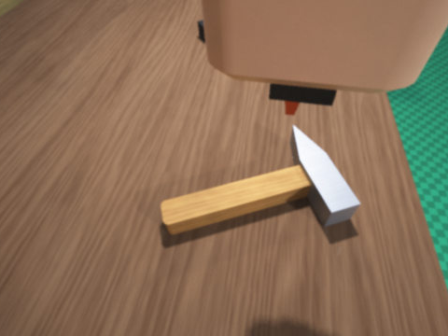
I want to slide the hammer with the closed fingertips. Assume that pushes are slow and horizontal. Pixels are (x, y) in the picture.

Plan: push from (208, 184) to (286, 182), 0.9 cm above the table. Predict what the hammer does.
It slides, and turns counterclockwise by about 25° (seen from above).
